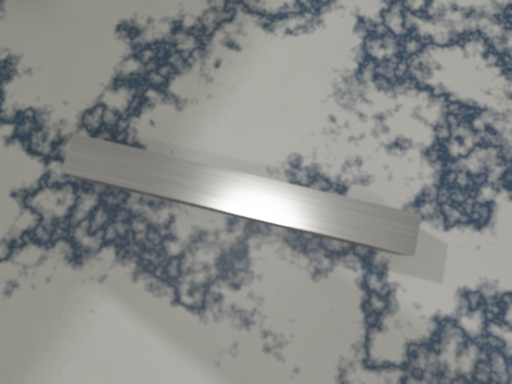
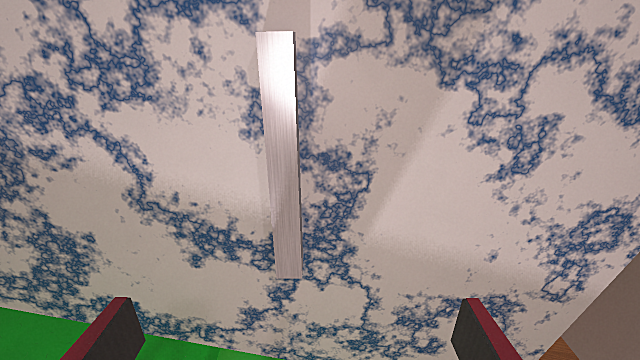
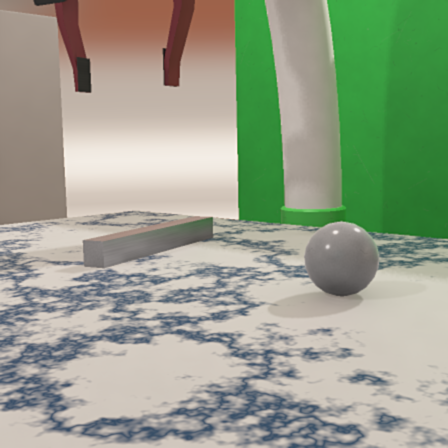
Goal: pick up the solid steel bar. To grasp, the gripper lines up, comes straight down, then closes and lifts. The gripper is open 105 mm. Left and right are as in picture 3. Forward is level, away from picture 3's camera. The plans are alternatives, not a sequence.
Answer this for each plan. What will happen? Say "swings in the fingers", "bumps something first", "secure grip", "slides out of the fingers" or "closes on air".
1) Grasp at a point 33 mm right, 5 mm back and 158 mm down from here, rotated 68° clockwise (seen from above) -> bumps something first
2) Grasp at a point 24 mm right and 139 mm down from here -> closes on air
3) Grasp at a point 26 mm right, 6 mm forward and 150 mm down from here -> secure grip
